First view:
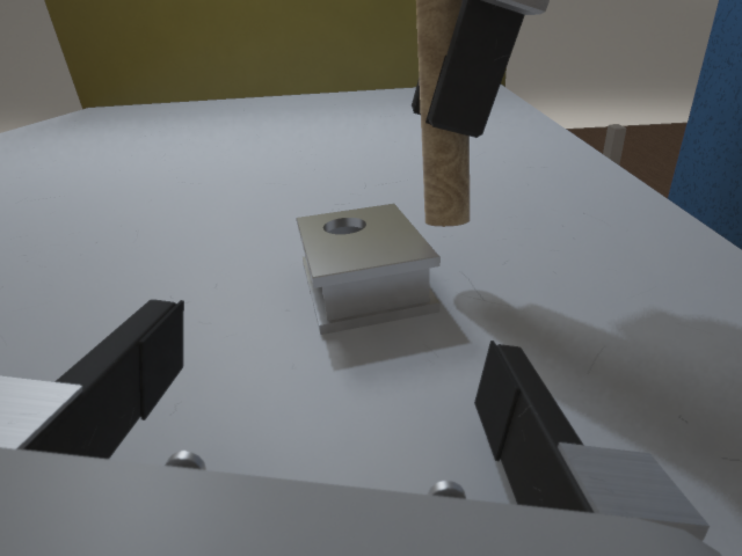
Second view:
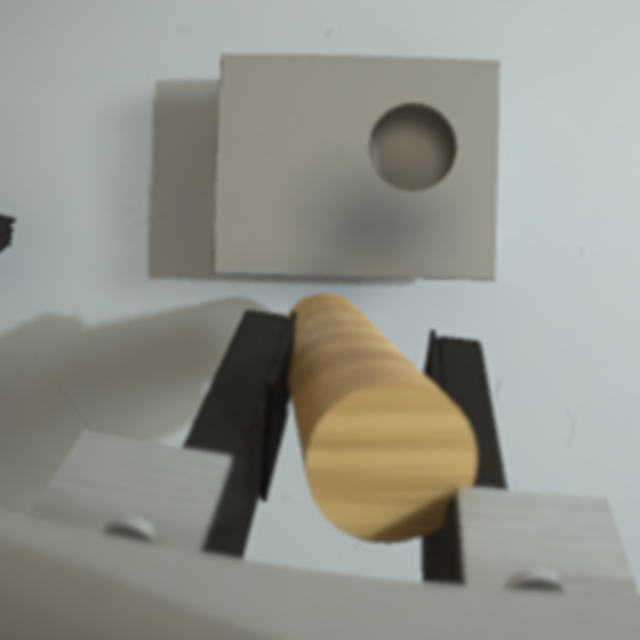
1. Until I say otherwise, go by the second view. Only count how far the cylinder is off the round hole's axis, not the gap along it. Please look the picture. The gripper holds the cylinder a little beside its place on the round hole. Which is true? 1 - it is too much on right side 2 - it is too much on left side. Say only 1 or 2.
2
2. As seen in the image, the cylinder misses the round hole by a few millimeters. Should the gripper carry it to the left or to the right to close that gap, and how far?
To the right, 19.0 mm
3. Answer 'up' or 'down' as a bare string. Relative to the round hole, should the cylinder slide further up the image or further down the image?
up
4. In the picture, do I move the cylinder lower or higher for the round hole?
Move it higher in the picture.
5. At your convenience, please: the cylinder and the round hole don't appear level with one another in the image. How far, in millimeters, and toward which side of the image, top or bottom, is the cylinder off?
Toward the bottom, 40.7 mm
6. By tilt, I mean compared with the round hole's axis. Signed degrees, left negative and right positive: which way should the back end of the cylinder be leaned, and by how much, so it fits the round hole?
-9°
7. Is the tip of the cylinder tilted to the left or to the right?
The tip is tilted to the left.
